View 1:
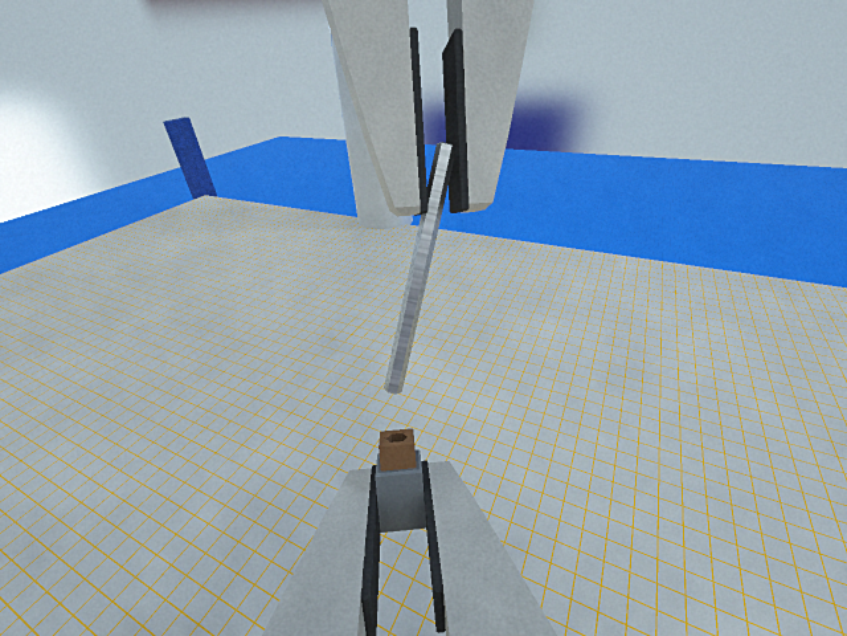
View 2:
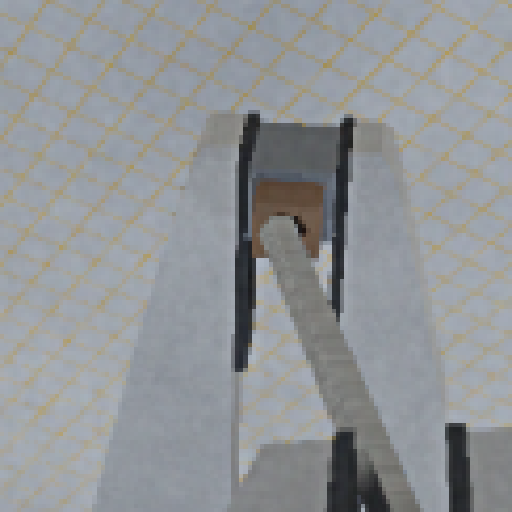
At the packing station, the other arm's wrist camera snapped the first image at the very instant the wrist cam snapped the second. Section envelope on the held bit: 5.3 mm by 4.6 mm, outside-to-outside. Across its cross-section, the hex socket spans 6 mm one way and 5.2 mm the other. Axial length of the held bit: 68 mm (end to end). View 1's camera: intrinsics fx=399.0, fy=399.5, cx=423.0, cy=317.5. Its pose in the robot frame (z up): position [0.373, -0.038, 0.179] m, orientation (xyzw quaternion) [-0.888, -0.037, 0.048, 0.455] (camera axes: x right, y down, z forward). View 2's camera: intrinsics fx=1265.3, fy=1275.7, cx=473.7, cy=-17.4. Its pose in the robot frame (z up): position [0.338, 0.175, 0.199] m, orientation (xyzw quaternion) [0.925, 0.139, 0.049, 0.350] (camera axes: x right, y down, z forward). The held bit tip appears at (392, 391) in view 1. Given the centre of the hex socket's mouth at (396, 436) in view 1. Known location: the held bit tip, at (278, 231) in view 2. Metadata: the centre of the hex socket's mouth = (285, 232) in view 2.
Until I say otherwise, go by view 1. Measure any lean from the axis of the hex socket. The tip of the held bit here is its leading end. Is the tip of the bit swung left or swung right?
It's swung left.
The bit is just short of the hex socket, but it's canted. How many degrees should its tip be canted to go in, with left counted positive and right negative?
-16°
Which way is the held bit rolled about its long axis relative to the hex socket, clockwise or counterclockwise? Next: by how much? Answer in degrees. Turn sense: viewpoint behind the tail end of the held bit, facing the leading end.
Hard to tell from this view: somewhere between 10 degrees clockwise and 20 degrees counterclockwise. A closer look or another angle would help.
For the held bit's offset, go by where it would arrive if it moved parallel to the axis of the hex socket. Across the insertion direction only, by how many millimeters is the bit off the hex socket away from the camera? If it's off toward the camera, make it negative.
+6.0 mm
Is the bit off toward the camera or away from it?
away
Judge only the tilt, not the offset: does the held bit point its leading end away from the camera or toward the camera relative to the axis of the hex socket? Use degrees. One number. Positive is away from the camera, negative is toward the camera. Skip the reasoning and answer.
0
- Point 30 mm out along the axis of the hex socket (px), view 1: (387, 330)
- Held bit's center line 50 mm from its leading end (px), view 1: (431, 214)
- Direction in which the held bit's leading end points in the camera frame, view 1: [-0.22, 0.96, 0.16]
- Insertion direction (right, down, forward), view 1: [0.06, 0.98, 0.19]
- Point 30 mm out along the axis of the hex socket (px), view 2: (263, 356)
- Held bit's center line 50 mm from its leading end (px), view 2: (380, 478)
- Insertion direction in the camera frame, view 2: [-0.05, -0.30, 0.95]
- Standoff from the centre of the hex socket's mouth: 10.9 mm
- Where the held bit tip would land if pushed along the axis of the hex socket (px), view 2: (285, 193)
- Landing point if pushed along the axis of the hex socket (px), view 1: (395, 426)
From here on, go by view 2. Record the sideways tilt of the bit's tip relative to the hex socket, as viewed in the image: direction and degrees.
Left, 16°
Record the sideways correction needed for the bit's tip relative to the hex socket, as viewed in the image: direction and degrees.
Right, 16°
